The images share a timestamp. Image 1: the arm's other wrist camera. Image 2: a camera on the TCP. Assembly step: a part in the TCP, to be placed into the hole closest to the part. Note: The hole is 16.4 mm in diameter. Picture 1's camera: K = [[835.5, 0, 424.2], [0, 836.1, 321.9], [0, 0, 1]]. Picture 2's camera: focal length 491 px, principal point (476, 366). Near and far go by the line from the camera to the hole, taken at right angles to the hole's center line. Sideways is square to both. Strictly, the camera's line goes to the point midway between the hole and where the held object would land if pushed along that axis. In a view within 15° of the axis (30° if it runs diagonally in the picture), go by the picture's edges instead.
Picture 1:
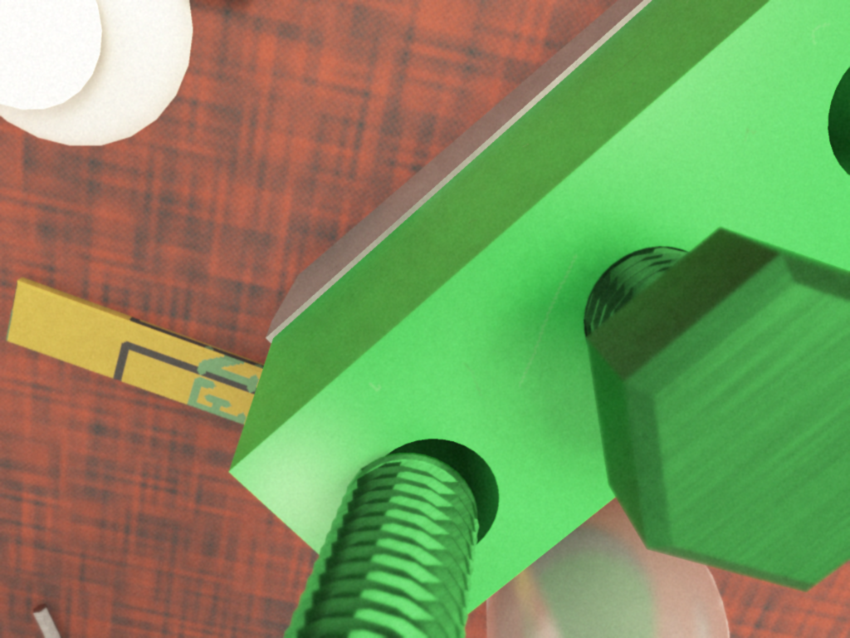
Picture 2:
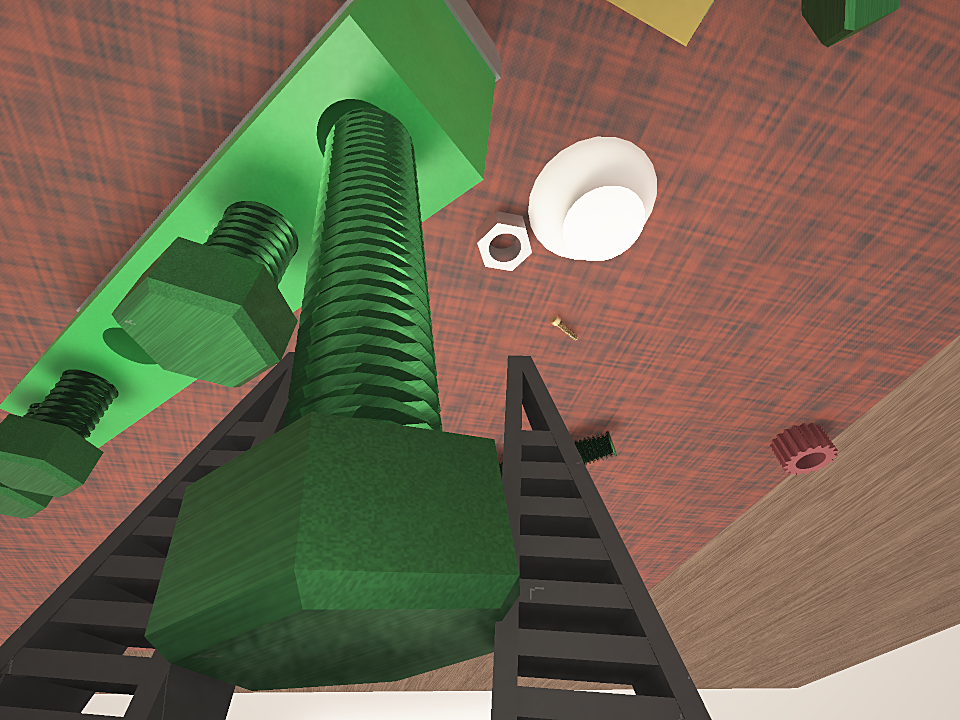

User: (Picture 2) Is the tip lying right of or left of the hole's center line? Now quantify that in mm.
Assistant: 2 mm right
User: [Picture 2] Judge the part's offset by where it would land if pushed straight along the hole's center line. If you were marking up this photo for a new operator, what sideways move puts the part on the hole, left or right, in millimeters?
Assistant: Left, 2 mm
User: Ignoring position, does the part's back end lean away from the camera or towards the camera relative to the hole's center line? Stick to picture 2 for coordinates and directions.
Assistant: towards
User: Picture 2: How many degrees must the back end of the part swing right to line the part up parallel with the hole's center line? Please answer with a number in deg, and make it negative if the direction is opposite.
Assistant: -9
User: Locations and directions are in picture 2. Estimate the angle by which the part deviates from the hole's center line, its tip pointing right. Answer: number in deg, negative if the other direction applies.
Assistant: -9
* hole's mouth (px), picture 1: (431, 501)
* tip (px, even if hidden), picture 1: (411, 510)
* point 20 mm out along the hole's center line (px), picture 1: (447, 604)
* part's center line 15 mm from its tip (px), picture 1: (390, 589)
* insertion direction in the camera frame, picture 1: [-0.07, -0.29, 0.96]
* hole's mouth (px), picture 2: (360, 145)
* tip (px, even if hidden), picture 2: (371, 150)
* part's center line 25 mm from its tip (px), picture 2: (370, 225)
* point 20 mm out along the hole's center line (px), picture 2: (333, 204)
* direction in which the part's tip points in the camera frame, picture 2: [-0.13, -0.75, 0.65]
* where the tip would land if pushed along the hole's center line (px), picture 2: (373, 145)
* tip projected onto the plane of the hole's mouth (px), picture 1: (411, 503)
